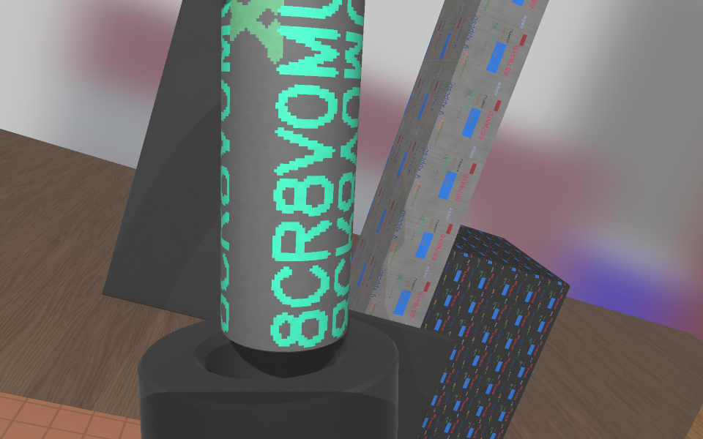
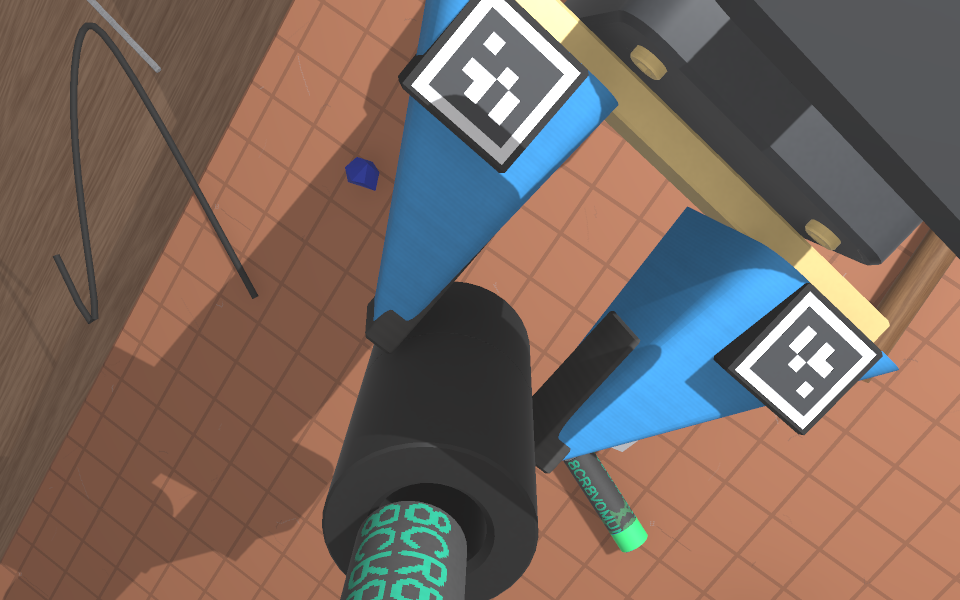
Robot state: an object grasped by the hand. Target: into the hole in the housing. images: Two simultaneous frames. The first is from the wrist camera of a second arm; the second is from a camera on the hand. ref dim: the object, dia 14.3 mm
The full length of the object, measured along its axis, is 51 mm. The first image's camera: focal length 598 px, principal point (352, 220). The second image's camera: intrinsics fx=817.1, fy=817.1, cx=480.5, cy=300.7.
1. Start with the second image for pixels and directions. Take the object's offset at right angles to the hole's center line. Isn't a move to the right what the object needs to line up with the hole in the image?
Yes

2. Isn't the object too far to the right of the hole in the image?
No

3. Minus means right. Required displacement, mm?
-2.1 mm

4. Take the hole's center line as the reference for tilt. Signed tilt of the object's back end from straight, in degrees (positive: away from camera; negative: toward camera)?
-5°

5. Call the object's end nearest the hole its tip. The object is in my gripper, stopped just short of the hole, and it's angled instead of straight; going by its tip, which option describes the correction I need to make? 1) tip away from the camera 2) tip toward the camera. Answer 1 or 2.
2

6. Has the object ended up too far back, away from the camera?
Yes

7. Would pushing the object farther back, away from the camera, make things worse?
Yes

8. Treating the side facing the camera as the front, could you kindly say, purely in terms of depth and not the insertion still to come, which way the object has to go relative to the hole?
Toward the front
